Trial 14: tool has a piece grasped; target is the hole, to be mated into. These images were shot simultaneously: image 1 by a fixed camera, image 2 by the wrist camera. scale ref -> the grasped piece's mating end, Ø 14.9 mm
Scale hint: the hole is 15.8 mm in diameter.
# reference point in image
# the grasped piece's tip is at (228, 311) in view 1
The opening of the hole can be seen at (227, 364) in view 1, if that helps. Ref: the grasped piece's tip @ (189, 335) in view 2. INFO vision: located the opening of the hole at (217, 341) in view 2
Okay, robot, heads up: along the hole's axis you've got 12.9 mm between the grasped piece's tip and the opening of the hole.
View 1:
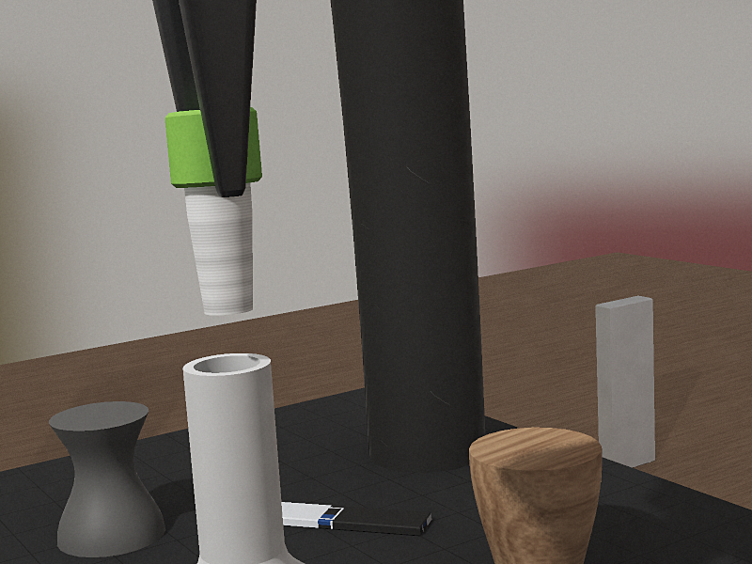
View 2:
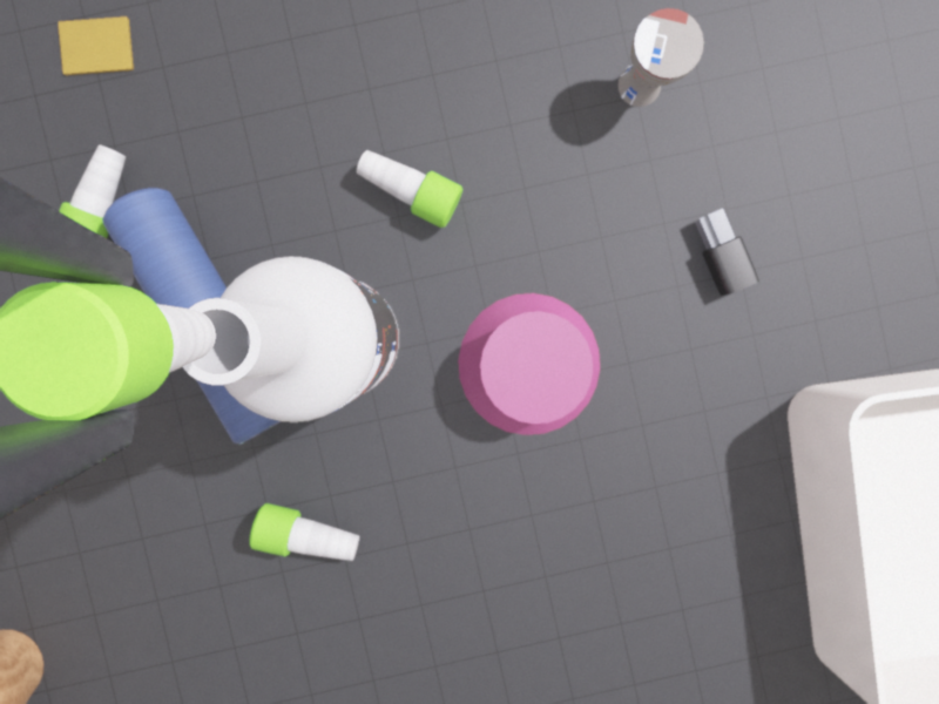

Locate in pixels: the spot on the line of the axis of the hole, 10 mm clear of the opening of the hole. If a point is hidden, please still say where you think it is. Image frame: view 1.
(223, 322)
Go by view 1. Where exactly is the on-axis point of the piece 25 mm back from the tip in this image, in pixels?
(219, 204)
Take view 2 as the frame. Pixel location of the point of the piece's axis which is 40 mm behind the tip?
(80, 349)
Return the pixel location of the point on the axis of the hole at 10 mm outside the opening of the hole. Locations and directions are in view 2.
(200, 342)
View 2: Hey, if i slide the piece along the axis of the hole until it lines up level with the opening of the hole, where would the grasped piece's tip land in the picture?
(212, 335)
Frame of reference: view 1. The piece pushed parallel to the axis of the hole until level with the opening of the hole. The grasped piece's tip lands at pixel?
(233, 364)
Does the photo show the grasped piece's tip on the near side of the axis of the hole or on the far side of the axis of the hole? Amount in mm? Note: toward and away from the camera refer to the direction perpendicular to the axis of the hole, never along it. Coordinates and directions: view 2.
far side, 1.1 mm
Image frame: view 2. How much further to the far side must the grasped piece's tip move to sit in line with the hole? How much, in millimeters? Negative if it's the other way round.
-1.1
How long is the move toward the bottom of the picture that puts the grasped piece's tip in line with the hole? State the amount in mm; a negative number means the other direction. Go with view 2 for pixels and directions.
1.6
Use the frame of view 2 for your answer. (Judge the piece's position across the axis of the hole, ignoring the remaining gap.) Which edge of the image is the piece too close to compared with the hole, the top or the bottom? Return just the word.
top
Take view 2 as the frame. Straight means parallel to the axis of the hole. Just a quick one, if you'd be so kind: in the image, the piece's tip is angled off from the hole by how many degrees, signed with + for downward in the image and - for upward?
-3°
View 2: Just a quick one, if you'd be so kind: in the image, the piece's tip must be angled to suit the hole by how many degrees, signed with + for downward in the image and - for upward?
+3°
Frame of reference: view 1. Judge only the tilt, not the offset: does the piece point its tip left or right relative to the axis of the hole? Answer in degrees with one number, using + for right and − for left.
0
